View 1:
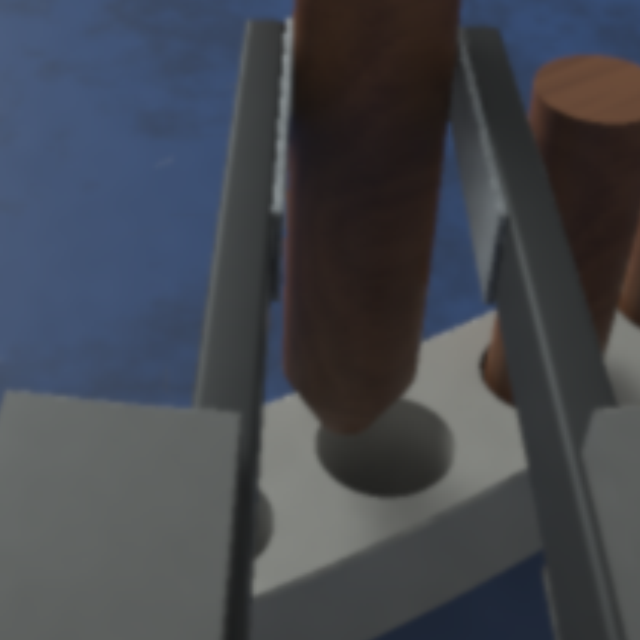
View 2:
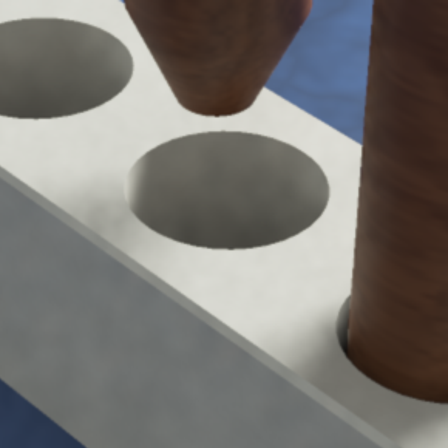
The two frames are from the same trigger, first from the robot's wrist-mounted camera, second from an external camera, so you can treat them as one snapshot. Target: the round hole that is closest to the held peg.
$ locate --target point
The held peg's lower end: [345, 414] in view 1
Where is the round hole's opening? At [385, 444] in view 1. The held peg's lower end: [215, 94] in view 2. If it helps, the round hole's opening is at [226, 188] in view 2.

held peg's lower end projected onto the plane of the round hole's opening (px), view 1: [342, 444]
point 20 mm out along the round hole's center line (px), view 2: [231, 14]
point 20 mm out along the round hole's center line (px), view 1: [396, 354]
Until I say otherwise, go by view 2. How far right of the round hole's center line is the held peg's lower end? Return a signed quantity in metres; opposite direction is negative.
-0.001
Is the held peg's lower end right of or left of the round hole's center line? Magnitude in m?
0.001 m left
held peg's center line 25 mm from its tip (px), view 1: [355, 290]
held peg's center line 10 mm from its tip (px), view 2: [217, 7]
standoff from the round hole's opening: 0.007 m
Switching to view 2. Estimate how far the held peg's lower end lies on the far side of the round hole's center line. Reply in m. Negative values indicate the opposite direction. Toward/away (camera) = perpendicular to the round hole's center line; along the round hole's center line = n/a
0.006
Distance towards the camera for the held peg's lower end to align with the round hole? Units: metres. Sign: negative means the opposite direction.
0.006
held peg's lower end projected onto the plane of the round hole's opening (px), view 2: [214, 153]
